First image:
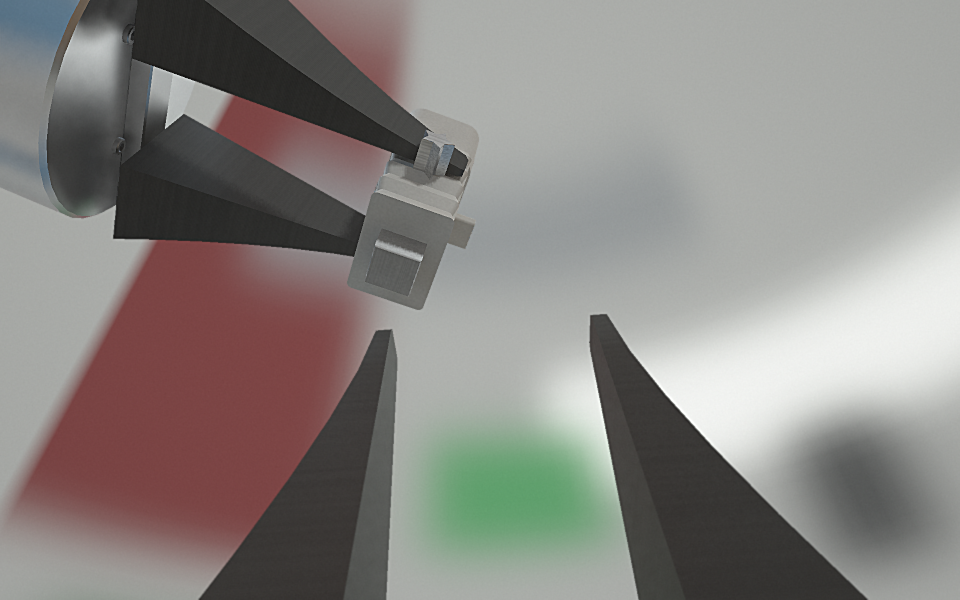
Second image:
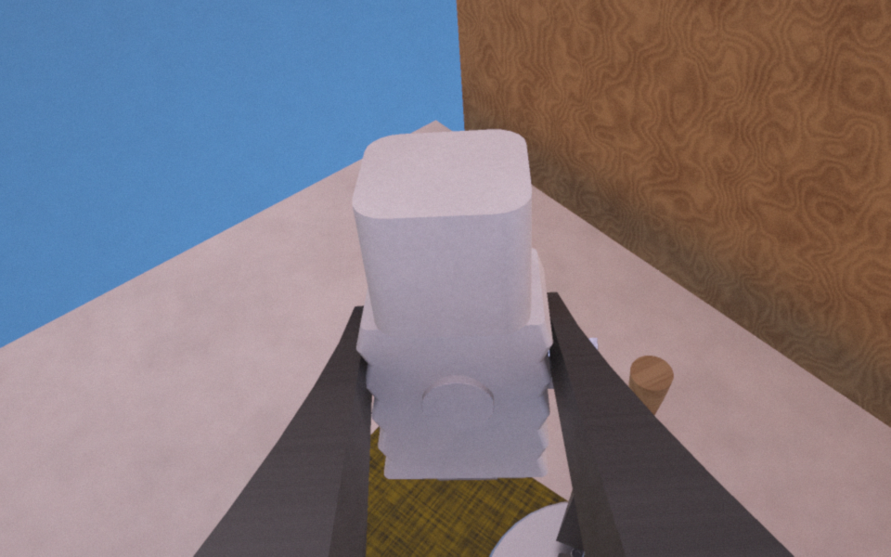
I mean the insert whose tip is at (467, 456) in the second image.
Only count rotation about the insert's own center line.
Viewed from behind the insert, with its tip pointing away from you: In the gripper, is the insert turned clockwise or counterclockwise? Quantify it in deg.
clockwise, 4 degrees
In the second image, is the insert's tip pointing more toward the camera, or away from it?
away
